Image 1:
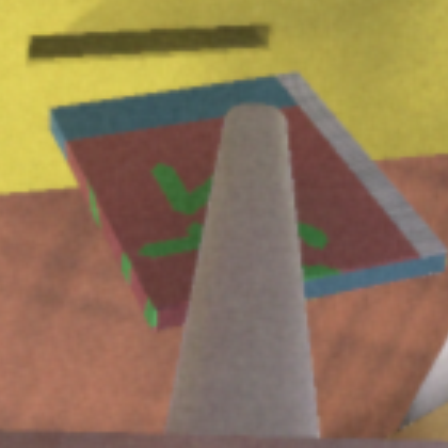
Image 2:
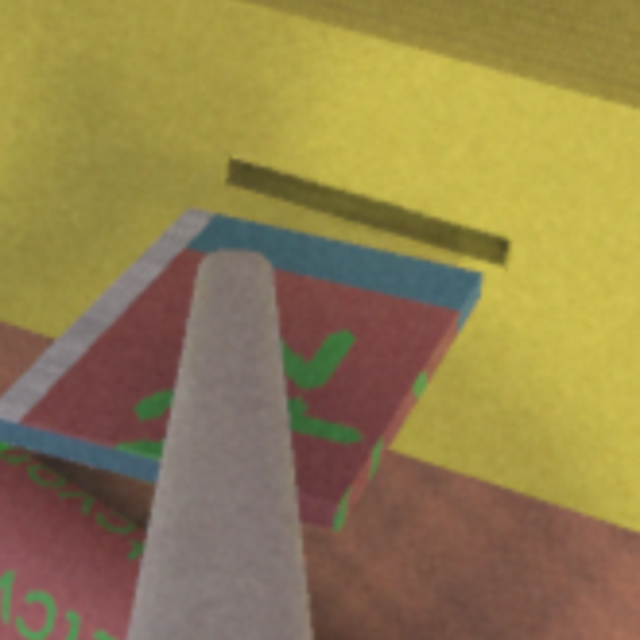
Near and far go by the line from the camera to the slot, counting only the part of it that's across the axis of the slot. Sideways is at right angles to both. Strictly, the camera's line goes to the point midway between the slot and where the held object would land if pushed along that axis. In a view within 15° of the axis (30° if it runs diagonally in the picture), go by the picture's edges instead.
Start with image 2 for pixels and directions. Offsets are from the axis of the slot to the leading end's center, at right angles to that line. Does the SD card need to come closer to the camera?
No.

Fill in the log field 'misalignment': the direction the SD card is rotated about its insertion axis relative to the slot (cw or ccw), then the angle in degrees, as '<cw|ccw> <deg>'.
ccw 5

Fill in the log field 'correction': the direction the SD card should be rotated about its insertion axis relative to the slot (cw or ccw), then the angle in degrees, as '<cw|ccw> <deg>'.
cw 5
